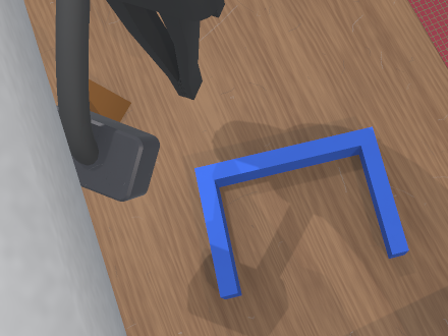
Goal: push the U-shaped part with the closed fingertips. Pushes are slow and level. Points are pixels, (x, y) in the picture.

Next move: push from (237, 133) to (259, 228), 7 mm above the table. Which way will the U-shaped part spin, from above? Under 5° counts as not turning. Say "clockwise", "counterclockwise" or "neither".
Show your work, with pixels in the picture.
In the picture, it goes mostly down.
The center of mass is at (295, 192).
The push's line passes left of the center of mass.
Pushing down, left of the center of mass, turns it counterclockwise.
Answer: counterclockwise
